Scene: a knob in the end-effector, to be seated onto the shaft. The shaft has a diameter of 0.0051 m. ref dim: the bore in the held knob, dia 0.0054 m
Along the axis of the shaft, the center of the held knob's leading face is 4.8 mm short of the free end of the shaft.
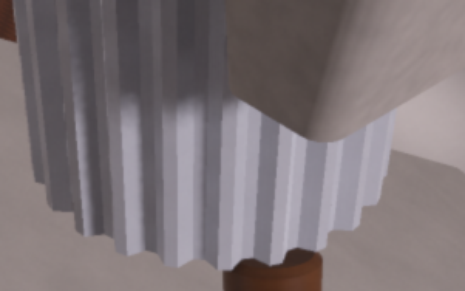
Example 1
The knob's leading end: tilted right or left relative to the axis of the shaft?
left

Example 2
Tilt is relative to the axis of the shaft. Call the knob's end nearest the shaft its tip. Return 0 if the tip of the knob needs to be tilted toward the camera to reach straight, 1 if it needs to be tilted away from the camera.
0

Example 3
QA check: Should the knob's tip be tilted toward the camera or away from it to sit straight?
The tip should be tilted 17.3° toward the camera.

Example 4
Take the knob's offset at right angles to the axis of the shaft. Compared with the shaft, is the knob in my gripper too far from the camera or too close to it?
It's too far from the camera.

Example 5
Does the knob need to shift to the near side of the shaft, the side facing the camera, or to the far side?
near

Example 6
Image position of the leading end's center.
(210, 153)

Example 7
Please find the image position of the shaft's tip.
(272, 251)

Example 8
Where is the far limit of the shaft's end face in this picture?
(271, 235)

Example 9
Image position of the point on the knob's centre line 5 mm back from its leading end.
(212, 60)

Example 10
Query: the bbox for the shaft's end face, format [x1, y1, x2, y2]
[230, 235, 314, 268]

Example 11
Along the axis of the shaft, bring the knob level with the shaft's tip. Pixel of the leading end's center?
(213, 247)
